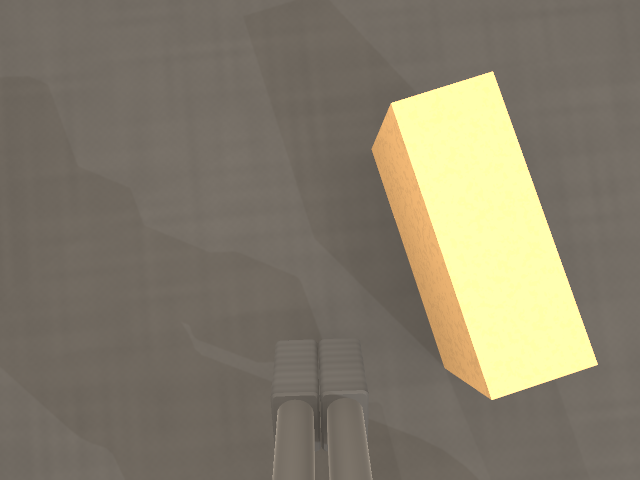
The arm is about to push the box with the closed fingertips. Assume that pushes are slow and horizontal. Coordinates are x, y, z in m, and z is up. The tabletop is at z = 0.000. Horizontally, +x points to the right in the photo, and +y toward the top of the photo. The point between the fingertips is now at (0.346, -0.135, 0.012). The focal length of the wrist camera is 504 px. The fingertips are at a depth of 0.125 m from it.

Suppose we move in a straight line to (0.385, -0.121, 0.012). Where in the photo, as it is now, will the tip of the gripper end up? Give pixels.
(474, 309)

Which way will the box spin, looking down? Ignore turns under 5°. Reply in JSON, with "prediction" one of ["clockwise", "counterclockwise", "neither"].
{"prediction": "counterclockwise"}
